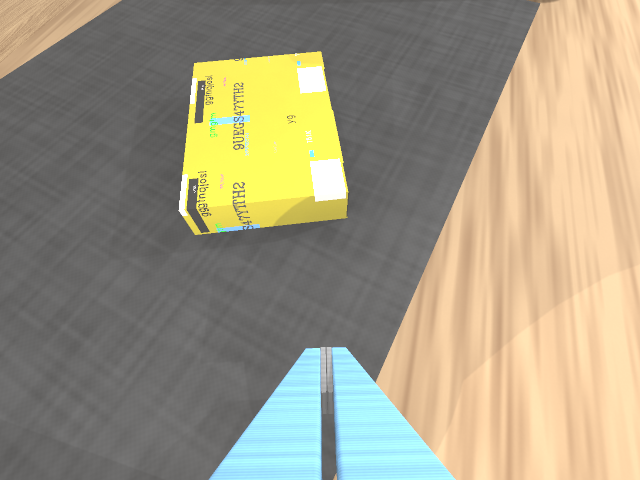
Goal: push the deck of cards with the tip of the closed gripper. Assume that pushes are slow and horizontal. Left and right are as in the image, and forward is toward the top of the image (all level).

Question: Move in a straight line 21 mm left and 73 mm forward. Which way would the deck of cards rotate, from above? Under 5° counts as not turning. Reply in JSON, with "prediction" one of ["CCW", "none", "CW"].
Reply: {"prediction": "none"}
